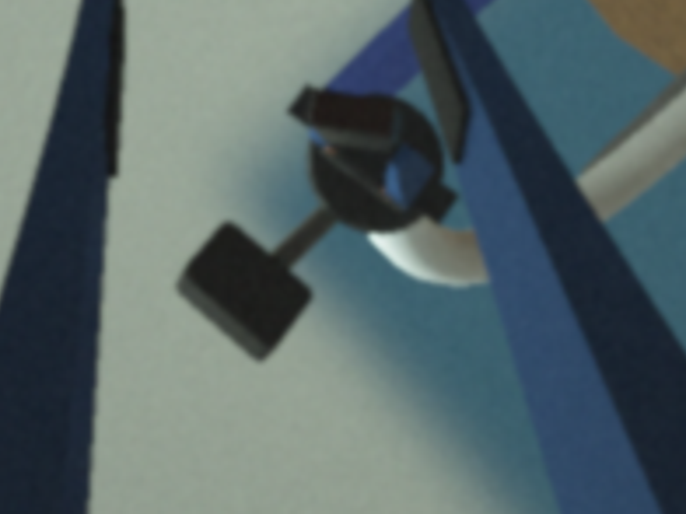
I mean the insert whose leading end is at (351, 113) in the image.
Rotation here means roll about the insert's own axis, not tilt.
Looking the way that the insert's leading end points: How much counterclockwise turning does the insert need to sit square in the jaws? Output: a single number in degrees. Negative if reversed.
28
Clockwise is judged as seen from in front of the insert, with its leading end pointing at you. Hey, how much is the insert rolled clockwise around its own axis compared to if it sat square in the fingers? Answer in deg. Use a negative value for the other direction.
-28
